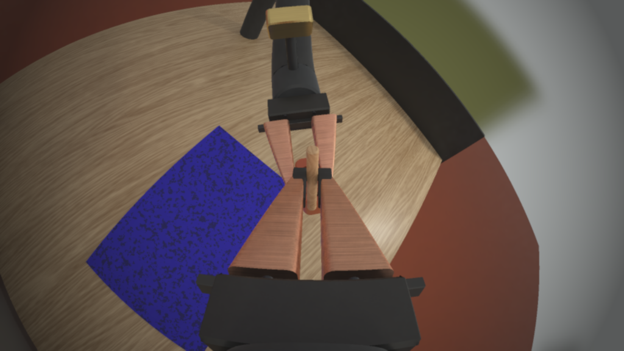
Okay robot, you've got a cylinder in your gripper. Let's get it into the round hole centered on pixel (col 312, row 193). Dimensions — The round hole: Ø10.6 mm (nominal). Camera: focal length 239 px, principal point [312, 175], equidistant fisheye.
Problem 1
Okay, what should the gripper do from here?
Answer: Tilt the cylinder's tail end 2° left and 9° to the near side, pivoting on its tip. Move the cylinder 0.9 mm right and 13.2 mm to the far side. Then guide it straight in.
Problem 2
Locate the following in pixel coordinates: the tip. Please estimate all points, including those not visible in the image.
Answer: [311, 207]
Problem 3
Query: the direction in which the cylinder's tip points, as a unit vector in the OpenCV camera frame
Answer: [-0.01, 0.62, 0.78]
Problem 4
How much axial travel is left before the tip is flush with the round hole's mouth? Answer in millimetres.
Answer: 0.7 mm
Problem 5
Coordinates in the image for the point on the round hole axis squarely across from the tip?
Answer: [312, 193]
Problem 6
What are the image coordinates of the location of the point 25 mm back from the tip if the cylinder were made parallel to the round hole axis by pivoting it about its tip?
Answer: [311, 195]
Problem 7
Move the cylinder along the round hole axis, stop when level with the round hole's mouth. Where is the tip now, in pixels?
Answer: [311, 207]
